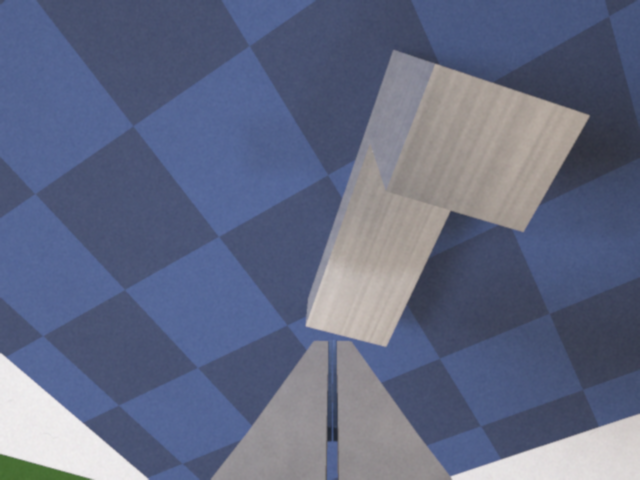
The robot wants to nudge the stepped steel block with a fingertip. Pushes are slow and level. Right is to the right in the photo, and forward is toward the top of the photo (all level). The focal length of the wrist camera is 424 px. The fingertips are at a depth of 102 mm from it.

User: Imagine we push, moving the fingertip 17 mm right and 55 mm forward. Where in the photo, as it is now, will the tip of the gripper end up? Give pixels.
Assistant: (428, 108)

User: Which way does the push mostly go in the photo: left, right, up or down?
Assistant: up

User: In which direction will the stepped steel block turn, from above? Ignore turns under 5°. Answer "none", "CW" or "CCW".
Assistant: CW
